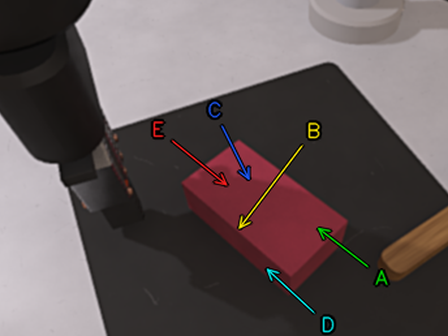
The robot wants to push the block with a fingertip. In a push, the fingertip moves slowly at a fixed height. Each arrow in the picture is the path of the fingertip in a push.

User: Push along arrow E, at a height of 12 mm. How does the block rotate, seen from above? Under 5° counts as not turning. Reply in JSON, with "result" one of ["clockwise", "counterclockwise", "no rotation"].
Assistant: {"result": "no rotation"}
